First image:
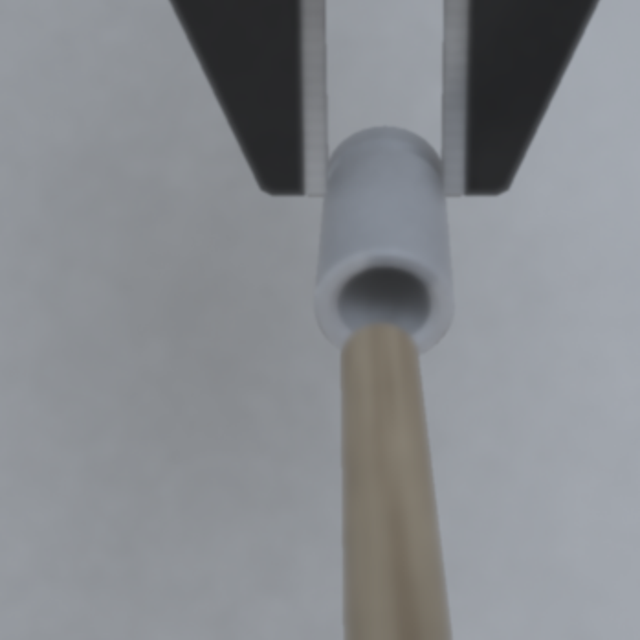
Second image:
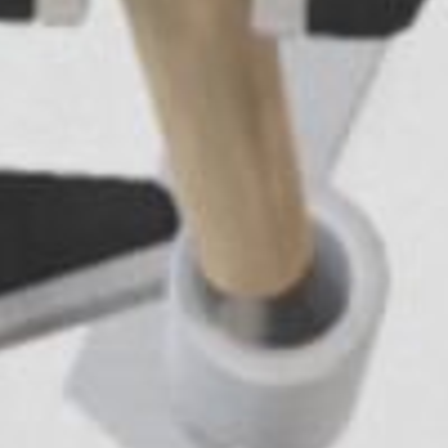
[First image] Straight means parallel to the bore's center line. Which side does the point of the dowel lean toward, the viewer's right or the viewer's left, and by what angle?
The viewer's left, 2°
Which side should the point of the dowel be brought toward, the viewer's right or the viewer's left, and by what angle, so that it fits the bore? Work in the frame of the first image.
The viewer's right, 2°
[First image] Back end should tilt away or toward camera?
away
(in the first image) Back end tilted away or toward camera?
toward
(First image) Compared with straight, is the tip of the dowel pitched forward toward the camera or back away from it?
The tip is pitched back away from the camera.
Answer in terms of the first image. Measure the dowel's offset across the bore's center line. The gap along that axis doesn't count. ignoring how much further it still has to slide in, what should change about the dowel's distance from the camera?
make it farther
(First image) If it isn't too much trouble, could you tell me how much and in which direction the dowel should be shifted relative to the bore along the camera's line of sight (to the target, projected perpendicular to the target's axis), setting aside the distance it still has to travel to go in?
2 mm away from the camera
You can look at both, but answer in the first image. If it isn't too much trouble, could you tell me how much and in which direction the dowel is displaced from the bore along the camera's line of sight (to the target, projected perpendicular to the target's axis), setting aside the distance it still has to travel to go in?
2 mm toward the camera
